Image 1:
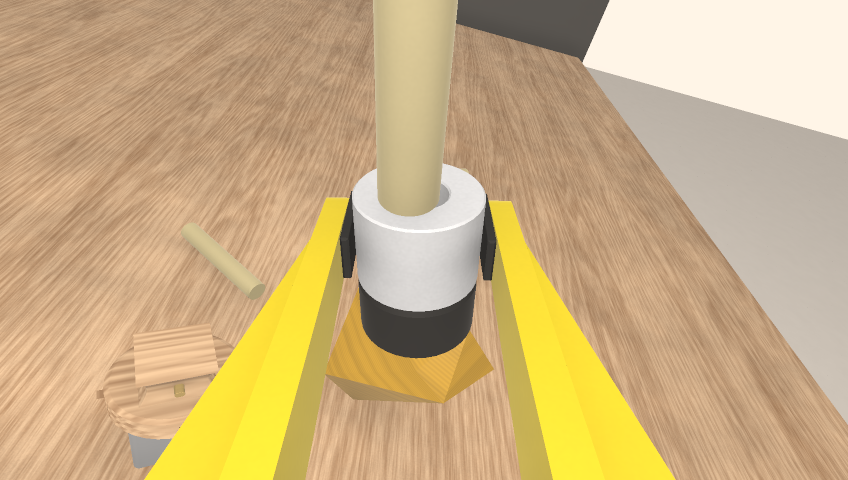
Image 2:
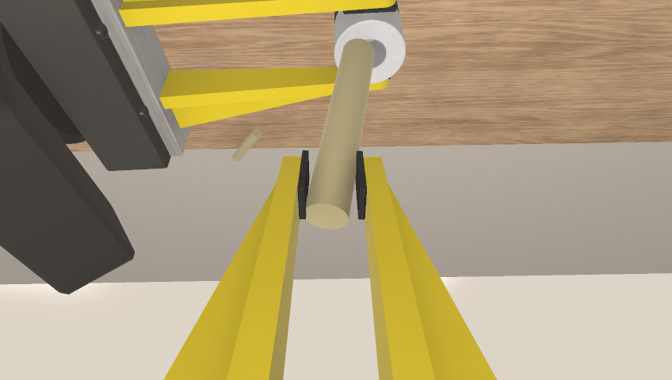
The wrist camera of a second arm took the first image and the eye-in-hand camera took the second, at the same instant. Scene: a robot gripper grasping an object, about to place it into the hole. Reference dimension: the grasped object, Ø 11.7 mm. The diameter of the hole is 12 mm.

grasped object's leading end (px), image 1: (408, 195)
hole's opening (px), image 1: (419, 191)
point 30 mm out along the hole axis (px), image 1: (422, 32)
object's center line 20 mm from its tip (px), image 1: (411, 100)
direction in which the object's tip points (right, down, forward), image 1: [-0.05, 0.69, 0.72]
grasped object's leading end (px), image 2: (358, 53)
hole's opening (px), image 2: (369, 54)
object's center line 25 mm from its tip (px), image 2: (349, 97)
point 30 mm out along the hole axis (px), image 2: (374, 107)
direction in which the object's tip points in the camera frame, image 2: [0.15, -0.79, 0.59]
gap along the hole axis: 2 mm
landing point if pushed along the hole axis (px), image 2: (358, 50)
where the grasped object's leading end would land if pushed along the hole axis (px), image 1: (408, 203)
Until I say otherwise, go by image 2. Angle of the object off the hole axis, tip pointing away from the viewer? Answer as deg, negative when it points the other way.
-1
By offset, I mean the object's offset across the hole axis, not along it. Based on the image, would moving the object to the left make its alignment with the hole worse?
Yes
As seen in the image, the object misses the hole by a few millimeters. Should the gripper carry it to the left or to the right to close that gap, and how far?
To the right, 4 mm
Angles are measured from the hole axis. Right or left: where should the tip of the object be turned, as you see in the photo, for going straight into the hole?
left
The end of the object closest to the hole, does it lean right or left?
It leans right.
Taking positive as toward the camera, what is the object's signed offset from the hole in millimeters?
+2 mm
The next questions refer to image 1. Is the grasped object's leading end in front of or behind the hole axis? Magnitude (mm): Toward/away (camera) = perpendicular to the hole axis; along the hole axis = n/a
4 mm in front
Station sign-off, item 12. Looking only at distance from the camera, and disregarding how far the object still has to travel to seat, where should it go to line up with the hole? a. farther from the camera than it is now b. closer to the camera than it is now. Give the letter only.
a
